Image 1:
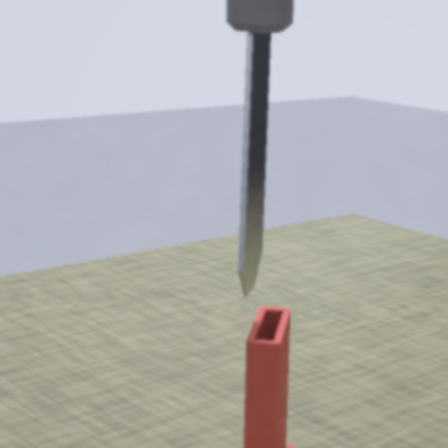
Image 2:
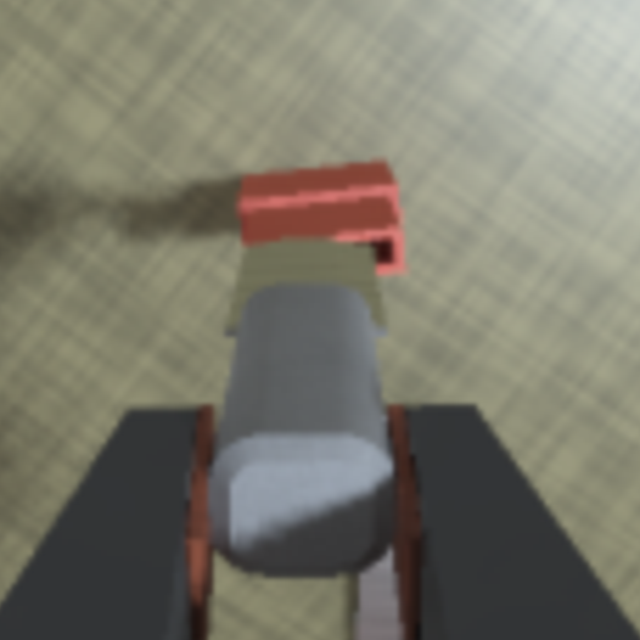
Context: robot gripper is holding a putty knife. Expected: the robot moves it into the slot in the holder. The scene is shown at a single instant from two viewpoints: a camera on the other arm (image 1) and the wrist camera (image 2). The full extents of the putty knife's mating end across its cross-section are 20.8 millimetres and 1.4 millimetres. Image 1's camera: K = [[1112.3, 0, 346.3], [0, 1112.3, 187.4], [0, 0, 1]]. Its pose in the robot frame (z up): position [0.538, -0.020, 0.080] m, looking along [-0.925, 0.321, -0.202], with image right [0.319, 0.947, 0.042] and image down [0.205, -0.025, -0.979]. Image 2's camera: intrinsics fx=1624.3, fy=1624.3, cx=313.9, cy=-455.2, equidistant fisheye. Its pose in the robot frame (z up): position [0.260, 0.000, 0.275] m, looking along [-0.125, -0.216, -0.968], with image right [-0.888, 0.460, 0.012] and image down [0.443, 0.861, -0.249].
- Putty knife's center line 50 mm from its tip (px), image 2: (306, 308)
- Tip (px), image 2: (308, 241)
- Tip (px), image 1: (249, 291)
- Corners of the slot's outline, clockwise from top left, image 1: (265, 308), (283, 309), (273, 340), (254, 339)
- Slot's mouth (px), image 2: (324, 258)
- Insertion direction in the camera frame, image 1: [-0.04, 0.98, 0.20]
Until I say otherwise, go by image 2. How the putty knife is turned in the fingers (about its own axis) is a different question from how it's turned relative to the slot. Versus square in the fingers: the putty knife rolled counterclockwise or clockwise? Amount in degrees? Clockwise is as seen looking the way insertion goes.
0°
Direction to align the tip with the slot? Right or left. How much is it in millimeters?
Right, 2.8 mm
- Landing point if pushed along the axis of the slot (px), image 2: (308, 232)
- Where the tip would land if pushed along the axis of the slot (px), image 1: (248, 325)
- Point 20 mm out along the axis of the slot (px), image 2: (326, 280)
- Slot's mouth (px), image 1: (269, 324)
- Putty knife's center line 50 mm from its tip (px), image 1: (257, 90)
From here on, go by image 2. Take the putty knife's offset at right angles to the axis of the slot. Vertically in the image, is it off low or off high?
High
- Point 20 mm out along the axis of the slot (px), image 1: (271, 246)
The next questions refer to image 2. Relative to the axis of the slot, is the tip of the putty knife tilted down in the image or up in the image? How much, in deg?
Up, 1°
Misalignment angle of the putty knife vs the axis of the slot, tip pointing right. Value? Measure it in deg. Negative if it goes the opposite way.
1
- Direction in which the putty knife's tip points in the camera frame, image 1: [-0.06, 0.97, 0.22]
